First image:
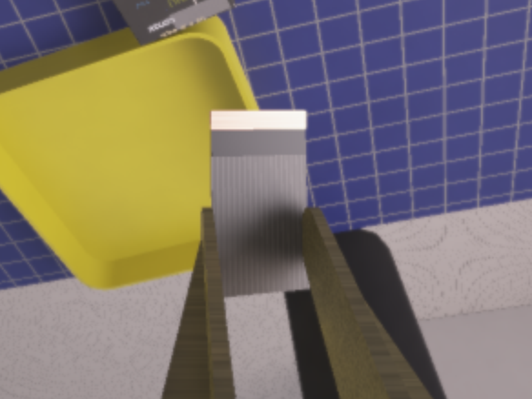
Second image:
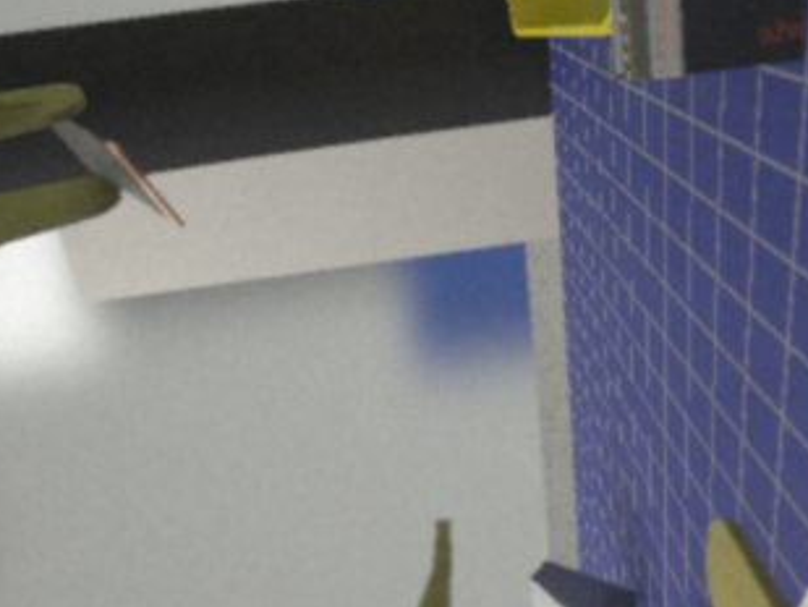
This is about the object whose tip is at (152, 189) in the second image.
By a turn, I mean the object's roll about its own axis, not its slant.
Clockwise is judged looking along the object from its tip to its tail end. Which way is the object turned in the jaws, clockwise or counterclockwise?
Counterclockwise

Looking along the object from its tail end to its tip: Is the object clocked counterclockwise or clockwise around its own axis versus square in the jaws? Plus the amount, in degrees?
Clockwise, 17.1°

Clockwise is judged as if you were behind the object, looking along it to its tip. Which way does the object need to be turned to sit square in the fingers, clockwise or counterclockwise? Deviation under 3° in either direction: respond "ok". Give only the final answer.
Counterclockwise

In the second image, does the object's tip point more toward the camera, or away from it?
Toward

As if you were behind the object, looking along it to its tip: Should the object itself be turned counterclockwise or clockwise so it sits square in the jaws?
Counterclockwise
